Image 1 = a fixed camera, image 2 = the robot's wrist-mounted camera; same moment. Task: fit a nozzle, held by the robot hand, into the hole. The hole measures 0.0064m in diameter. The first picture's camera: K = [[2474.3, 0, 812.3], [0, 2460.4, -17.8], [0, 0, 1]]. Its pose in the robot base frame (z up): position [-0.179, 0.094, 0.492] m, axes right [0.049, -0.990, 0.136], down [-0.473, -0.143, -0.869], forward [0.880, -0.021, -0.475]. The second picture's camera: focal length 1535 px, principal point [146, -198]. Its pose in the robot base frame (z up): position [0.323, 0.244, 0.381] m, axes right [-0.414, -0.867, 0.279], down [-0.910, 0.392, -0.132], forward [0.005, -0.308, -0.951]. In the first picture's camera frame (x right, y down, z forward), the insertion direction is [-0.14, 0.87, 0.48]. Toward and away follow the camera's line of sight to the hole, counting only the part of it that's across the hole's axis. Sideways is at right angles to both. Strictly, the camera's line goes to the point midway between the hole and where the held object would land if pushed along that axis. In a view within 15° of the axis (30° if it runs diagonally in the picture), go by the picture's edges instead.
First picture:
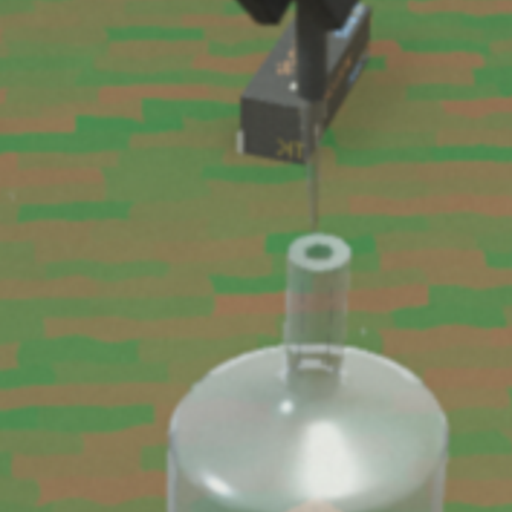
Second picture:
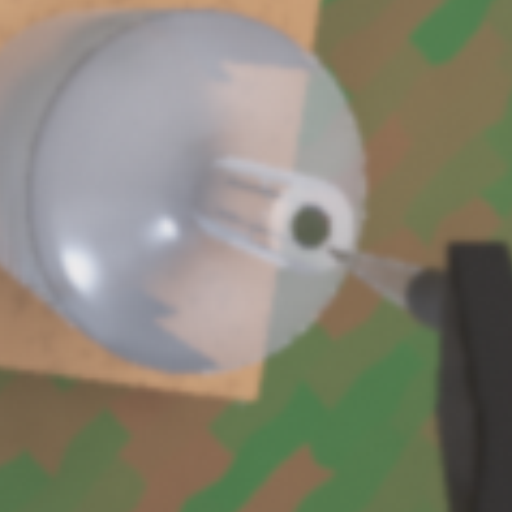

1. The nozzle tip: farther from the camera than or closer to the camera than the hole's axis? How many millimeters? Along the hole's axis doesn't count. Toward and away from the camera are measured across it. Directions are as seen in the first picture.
2.0 mm closer
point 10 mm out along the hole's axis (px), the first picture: [321, 214]
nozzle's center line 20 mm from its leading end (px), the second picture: [383, 275]
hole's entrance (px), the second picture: [311, 226]
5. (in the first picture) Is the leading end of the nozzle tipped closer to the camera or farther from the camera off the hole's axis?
closer
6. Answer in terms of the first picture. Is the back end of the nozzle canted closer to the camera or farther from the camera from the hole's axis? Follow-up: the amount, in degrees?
2.1 degrees farther
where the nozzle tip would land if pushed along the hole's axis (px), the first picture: [312, 257]
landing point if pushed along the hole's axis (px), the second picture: [312, 244]
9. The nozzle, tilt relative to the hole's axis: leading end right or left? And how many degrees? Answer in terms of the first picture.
2.9 degrees right
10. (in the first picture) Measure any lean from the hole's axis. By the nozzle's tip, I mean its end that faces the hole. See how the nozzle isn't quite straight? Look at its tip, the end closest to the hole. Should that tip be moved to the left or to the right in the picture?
Left
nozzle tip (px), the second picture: [330, 251]
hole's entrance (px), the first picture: [319, 252]
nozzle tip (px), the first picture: [314, 233]
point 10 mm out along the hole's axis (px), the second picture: [339, 236]
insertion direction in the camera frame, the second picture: [-0.28, 0.13, 0.95]
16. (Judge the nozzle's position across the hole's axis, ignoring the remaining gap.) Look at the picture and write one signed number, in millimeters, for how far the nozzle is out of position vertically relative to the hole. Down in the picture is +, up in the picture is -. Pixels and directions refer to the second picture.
+2.2 mm
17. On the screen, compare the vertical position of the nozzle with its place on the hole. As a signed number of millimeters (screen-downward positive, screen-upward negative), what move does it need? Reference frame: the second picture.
-2.2 mm
